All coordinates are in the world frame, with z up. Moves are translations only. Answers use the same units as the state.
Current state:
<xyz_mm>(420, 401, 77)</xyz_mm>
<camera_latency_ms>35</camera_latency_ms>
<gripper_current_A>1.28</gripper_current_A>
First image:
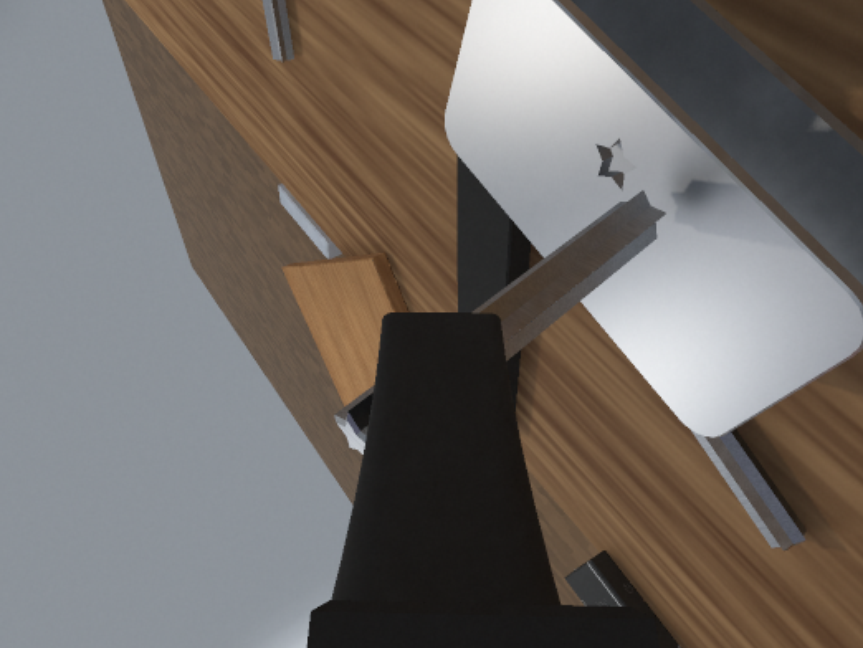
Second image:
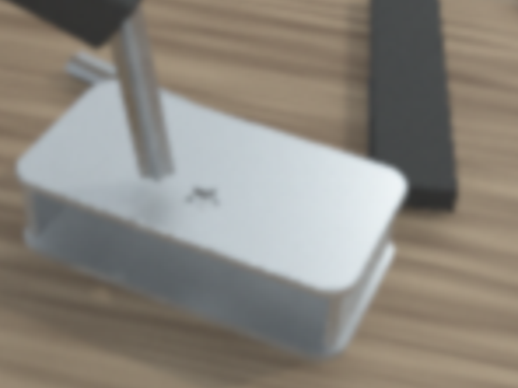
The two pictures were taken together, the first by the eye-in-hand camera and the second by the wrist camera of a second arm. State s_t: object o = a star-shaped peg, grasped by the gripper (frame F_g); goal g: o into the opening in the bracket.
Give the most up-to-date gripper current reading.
1.28 A
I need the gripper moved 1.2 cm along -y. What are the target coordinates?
(420, 389, 77)
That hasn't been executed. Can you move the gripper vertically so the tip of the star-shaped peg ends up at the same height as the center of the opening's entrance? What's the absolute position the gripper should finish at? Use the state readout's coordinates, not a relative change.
(420, 401, 73)
